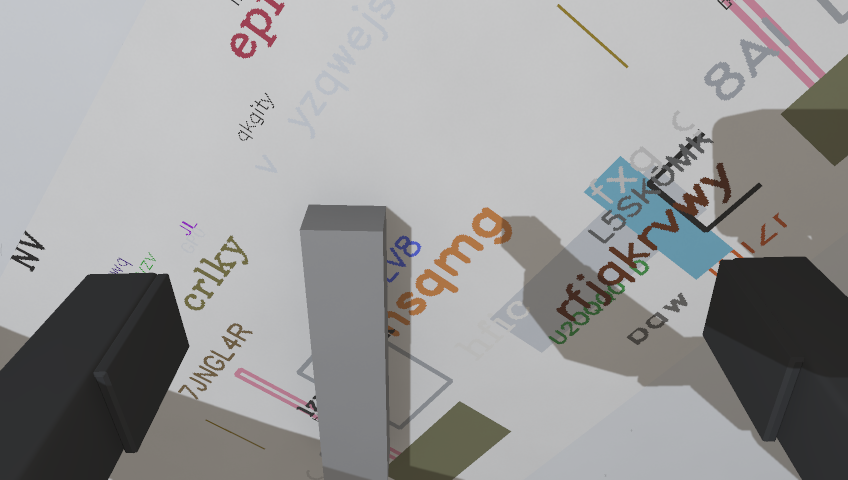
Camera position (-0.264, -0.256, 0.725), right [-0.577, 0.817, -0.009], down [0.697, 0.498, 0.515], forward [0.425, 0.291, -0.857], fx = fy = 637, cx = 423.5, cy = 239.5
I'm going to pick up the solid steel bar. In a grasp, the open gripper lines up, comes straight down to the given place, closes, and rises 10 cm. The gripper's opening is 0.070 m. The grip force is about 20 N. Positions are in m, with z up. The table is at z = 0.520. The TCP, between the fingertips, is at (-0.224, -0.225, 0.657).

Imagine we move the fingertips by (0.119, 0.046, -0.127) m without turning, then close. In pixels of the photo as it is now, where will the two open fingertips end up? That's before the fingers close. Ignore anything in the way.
(268, 363) and (441, 359)

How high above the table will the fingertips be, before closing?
0.011 m

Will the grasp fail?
No
